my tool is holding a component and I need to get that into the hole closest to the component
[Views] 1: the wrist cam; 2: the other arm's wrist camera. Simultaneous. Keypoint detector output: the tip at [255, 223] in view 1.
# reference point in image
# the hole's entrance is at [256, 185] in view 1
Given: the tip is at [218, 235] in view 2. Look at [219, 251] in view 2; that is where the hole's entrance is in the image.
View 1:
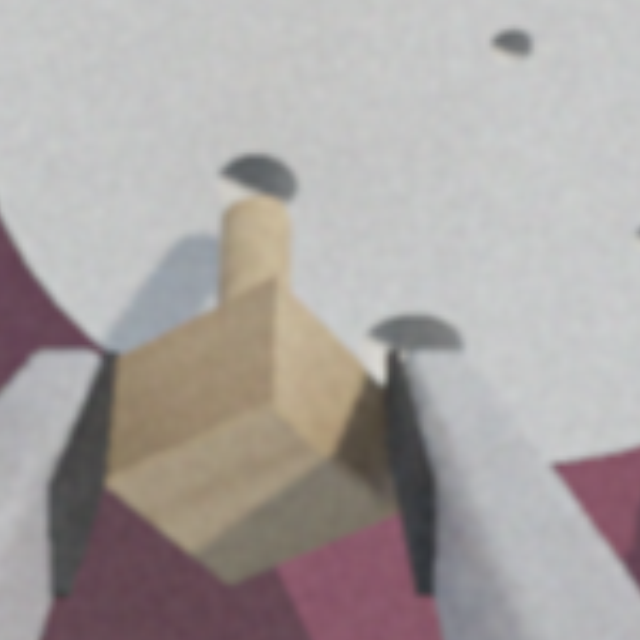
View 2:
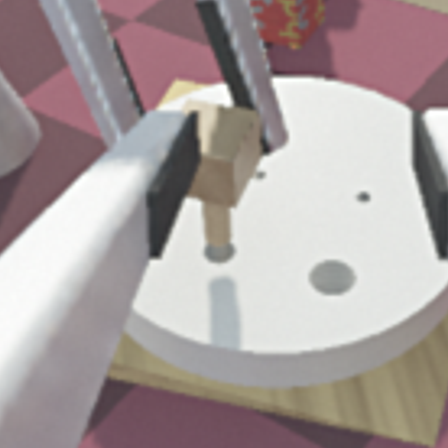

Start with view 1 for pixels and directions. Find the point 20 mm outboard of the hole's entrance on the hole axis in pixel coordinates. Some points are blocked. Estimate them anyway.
[253, 328]
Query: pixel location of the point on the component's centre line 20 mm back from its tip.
[253, 373]
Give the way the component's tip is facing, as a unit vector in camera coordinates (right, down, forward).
[0.01, -0.73, 0.68]
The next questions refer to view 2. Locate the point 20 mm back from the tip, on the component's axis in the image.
[213, 175]
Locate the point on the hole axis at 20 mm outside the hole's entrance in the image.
[214, 193]
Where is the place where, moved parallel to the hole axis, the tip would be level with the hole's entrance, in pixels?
[219, 251]
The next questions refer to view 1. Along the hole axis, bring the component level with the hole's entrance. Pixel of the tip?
[256, 185]
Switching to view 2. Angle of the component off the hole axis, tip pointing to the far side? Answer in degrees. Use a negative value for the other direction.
0
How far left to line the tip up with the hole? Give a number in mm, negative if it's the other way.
0.0
